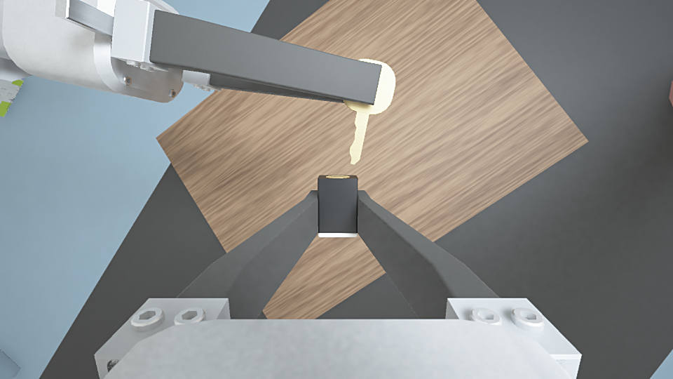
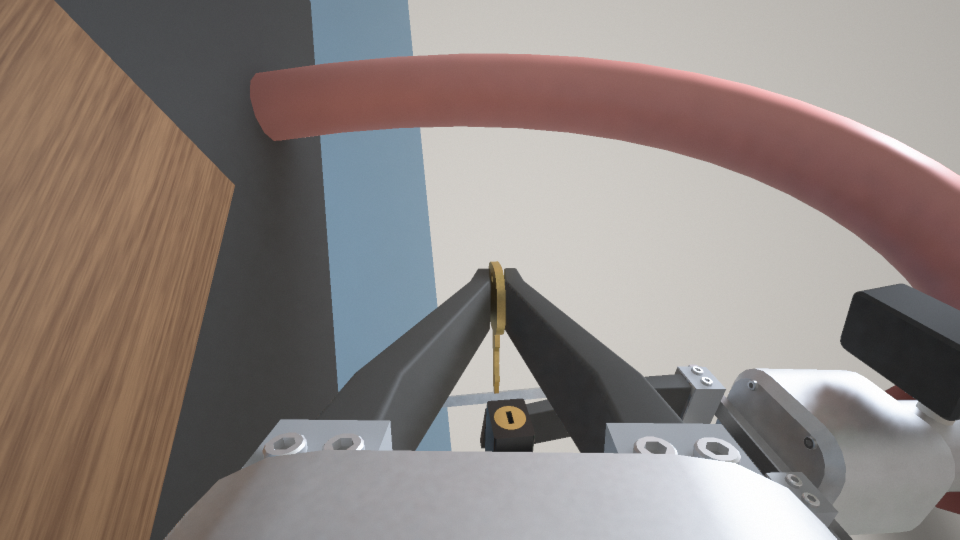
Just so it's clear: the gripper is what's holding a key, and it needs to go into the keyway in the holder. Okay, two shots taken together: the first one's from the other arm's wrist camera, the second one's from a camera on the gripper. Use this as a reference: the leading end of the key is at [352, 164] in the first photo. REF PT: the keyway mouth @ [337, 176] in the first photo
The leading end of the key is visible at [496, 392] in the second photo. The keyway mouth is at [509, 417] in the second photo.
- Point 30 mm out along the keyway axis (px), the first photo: [337, 116]
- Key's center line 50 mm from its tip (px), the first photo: [372, 64]
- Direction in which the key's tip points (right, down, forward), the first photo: [-0.20, 0.97, 0.14]
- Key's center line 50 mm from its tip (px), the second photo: [496, 269]
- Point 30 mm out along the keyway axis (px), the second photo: [514, 353]
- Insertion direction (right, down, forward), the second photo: [-0.03, 0.90, 0.44]
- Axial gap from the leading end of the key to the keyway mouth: 6.2 mm
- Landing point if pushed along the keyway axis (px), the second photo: [495, 404]
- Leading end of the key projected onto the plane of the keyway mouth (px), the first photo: [352, 175]

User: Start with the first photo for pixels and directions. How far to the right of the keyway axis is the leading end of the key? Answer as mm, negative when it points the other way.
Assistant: +7.5

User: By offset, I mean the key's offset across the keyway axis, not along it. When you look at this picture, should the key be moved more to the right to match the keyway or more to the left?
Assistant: left

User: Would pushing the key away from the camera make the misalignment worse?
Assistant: Yes

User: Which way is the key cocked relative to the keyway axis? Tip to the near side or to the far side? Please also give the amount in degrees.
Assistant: Near side, 1°

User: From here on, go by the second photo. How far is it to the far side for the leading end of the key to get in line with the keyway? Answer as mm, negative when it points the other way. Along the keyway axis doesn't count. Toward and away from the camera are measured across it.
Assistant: -6.4

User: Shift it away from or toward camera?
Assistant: Toward
